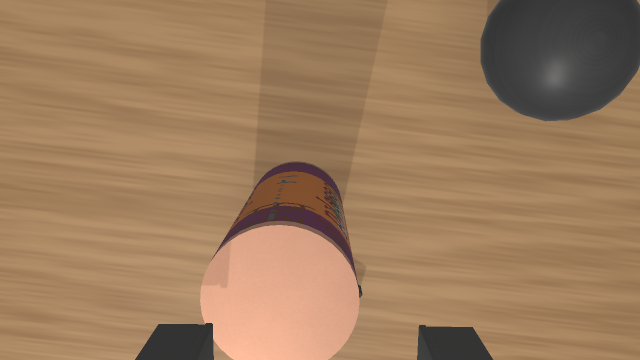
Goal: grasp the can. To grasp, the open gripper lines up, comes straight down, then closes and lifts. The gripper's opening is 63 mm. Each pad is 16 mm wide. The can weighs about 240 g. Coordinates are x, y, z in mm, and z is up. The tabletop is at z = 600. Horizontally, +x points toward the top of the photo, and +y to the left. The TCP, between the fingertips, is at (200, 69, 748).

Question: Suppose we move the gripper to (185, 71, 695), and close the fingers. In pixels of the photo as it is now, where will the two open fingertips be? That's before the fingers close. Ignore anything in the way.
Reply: (234, 314) and (385, 316)

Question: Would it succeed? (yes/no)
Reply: no
